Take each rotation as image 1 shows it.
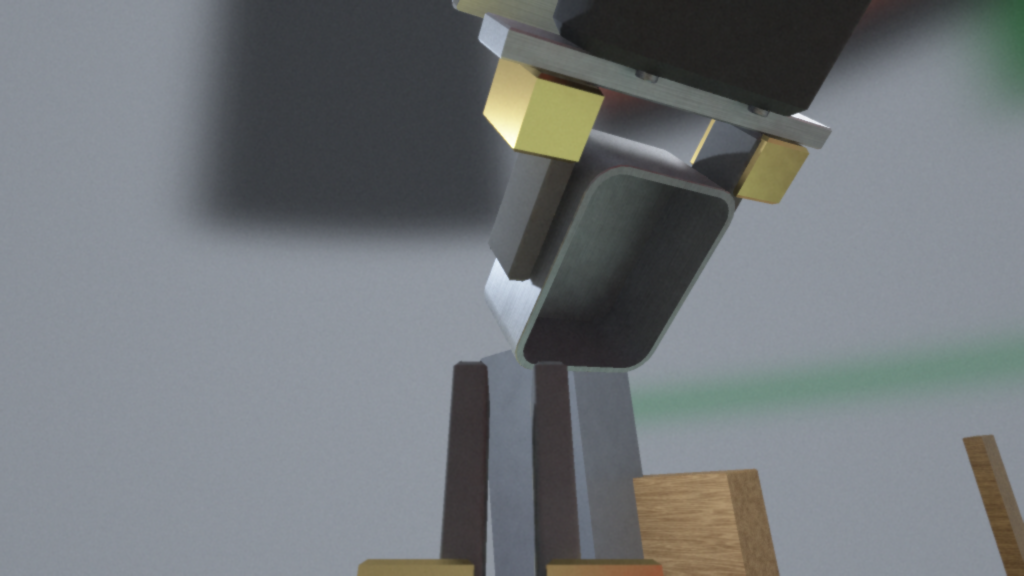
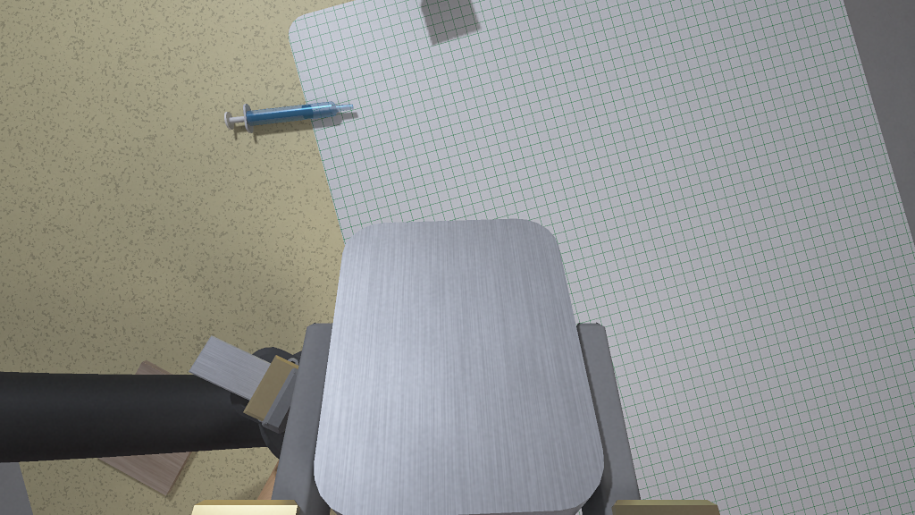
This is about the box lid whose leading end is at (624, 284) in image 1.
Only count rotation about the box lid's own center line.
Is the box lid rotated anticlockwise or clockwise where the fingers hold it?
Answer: clockwise
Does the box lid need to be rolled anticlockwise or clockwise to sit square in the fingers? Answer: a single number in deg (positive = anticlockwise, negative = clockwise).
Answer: 2.1
